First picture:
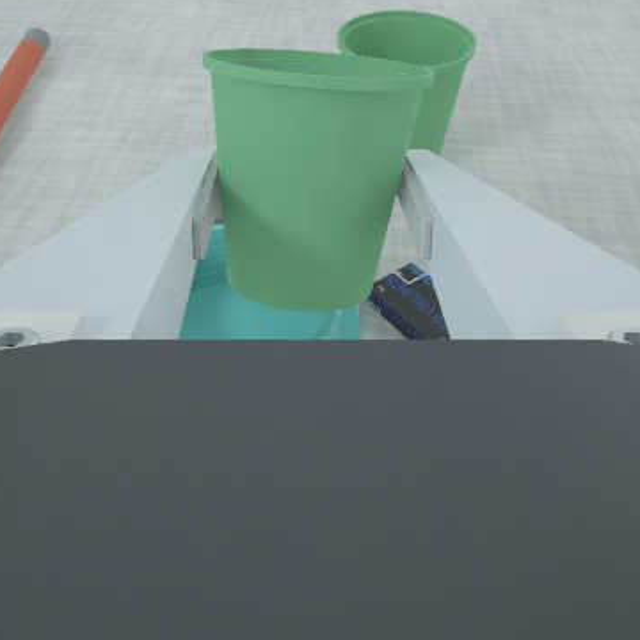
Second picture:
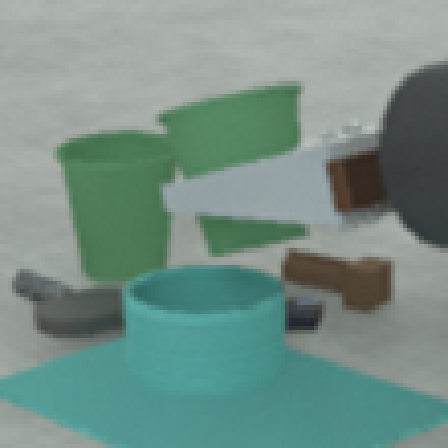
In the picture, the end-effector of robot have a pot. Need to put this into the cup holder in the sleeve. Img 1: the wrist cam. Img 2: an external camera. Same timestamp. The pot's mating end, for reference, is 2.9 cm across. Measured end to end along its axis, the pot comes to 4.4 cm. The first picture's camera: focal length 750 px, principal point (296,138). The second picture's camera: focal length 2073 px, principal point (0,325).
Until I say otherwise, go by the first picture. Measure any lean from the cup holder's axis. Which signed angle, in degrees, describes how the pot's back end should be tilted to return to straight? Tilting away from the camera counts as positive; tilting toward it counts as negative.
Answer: -20°

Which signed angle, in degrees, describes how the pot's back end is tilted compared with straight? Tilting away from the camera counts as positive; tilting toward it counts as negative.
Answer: +20°

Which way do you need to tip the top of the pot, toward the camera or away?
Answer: toward

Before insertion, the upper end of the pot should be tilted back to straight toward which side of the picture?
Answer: Left

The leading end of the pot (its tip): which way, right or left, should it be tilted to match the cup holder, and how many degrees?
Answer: Right, 6°

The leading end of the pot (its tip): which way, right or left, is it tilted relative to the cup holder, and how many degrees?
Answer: Left, 6°

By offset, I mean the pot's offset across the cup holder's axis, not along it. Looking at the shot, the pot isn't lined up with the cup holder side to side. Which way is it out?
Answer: Right

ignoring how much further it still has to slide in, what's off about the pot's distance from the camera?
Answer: it's too close
